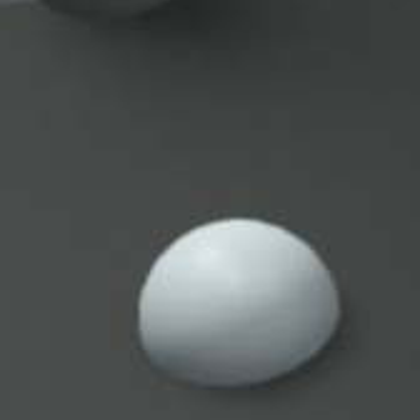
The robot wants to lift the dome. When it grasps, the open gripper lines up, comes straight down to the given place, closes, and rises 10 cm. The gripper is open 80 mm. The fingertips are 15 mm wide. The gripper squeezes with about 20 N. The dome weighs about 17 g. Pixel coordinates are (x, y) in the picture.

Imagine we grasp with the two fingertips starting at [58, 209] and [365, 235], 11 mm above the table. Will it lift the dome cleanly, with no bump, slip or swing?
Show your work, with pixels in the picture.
Way in: clear.
The fingers overlap it by 7 mm from their tips.
They meet a corner or a slope.
That's too steep for friction to hold.
Answer: No
